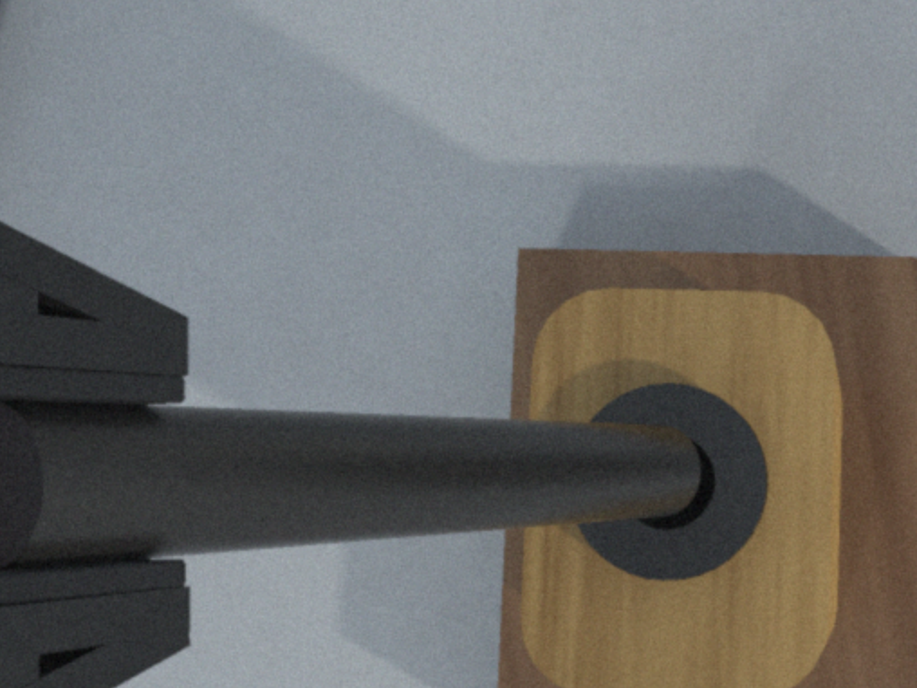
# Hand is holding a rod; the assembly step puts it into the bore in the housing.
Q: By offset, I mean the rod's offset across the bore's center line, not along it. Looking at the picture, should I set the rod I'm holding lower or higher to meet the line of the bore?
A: lower
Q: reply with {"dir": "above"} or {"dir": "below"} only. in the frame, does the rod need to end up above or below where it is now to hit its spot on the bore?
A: {"dir": "below"}
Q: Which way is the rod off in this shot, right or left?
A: It's off to the right.
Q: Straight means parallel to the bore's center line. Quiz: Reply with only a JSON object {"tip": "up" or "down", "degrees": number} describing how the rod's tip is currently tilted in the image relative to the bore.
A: {"tip": "up", "degrees": 4}
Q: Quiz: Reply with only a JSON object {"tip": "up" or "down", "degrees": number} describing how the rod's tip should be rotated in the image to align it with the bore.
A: {"tip": "down", "degrees": 4}
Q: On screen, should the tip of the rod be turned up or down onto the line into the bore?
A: down
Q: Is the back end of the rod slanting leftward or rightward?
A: It slants leftward.
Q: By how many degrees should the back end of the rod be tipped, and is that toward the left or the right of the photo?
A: 22°, toward the right.
